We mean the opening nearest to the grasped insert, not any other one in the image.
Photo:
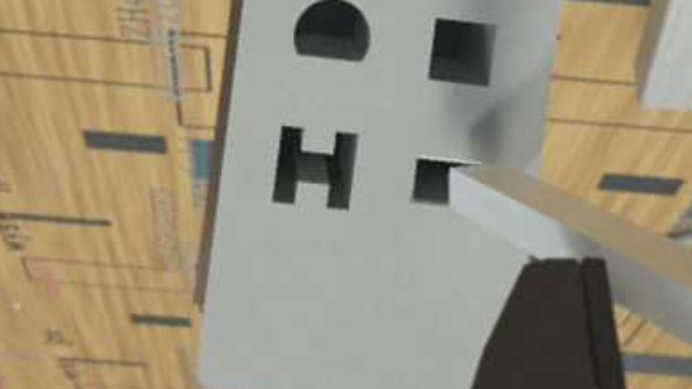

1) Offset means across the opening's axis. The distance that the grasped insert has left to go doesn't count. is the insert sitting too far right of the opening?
yes
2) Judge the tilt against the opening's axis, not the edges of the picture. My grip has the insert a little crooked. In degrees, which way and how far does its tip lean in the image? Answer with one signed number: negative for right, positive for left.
18°
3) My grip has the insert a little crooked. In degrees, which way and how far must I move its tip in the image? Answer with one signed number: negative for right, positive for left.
-18°
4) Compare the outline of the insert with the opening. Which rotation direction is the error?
Counterclockwise
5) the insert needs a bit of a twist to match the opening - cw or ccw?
cw
